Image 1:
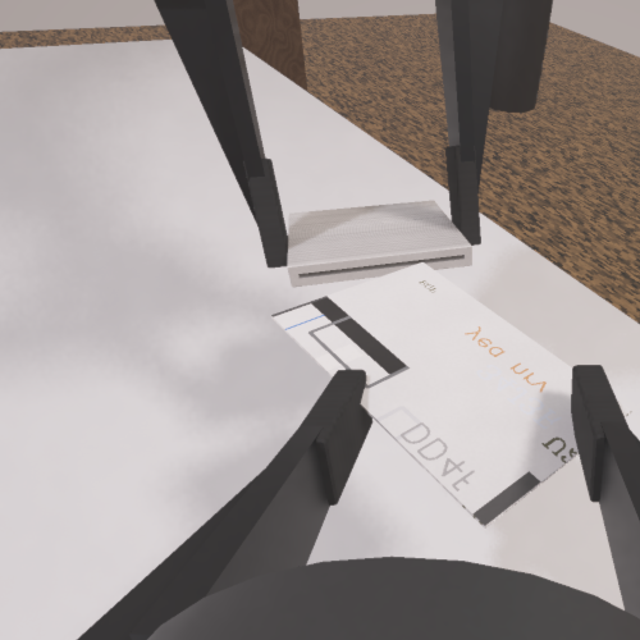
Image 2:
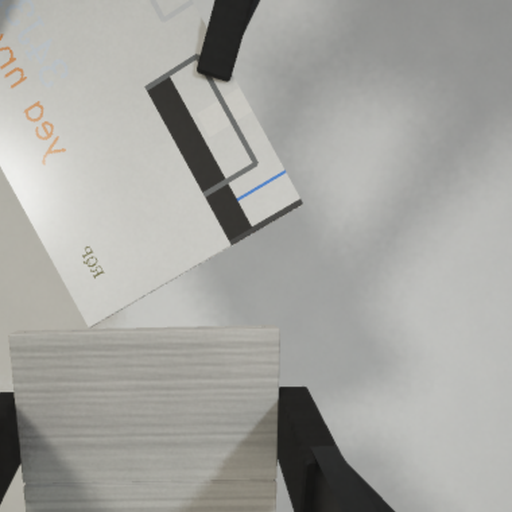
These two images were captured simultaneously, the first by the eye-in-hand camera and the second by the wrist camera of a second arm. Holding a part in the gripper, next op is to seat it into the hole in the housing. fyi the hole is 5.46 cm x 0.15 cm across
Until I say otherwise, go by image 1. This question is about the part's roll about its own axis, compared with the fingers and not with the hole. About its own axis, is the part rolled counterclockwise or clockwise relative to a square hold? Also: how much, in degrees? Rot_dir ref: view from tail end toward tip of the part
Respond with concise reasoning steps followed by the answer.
Across its tip, its midline runs from [275, 314] to [419, 264]
Square in the fingers, that would run from [280, 331] to [418, 248]
So it's rolled about 14° clockwise
Answer: 14° clockwise
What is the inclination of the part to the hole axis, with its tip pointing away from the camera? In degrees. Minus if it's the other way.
-18
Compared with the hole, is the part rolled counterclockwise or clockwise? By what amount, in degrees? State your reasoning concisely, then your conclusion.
Across its tip, its midline runs from [275, 314] to [419, 264]
Matched to the hole, that would run from [276, 318] to [419, 260]
So it's rolled about 3° clockwise
Answer: 3° clockwise
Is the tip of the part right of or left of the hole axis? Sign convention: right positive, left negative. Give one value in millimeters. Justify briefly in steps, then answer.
Tip at [353, 287], hole at [384, 266]
Gap along the axis ≈ 13.2 mm
Pushed straight in, it lands at [350, 271]
Its miss has a component of 34.4 px left
Scale that way ≈ 3.08 px/mm
Offset = 34.4 / 3.08 = 11.2 mm
Answer: -11.2
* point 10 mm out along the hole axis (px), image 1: [388, 277]
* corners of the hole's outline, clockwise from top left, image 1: [301, 273], [461, 255], [462, 259], [302, 278]
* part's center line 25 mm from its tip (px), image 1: [404, 328]
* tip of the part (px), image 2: [193, 268]
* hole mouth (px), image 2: [144, 329]
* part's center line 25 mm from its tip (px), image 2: [139, 169]
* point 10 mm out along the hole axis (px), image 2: [143, 284]
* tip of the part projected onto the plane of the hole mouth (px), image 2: [194, 327]
